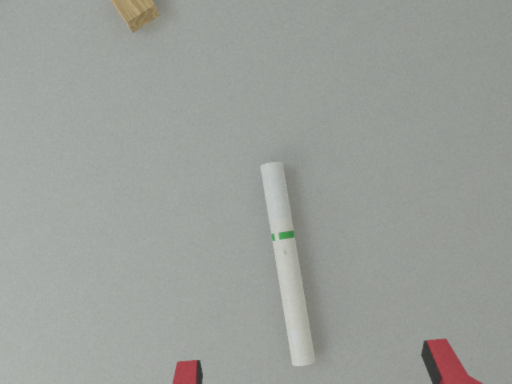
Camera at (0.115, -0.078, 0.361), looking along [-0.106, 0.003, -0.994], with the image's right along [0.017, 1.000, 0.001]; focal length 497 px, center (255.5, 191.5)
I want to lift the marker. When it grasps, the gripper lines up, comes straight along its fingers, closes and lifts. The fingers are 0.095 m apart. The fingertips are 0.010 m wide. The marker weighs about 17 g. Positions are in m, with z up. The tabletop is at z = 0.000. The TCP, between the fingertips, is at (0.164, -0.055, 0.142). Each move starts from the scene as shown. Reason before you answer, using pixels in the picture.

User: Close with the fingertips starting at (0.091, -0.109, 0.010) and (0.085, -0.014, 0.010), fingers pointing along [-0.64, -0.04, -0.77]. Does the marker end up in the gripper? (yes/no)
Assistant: Open fingertips: (211, 210) and (345, 199)
Their height above the table: 0.010 m
Way in: clear.
The fingers overlap it by 0.012 m from their tips.
Width at the pads: 0.016 m
Once gripped, the pads press on it about 5° from head-on.
Weight: about 17 g
Center of mass: (287, 260)
The pads can hold that.
Answer: yes

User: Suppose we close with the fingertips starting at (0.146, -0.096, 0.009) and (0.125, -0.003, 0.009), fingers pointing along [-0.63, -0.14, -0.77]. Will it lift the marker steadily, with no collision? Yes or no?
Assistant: Open fingertips: (230, 290) and (362, 257)
Their height above the table: 0.009 m
Way in: clear.
The fingers overlap it by 0.013 m from their tips.
Width at the pads: 0.015 m
Once gripped, the pads press on it head-on.
Weight: about 17 g
Center of mass: (287, 260)
The pads can hold that.
Answer: Yes
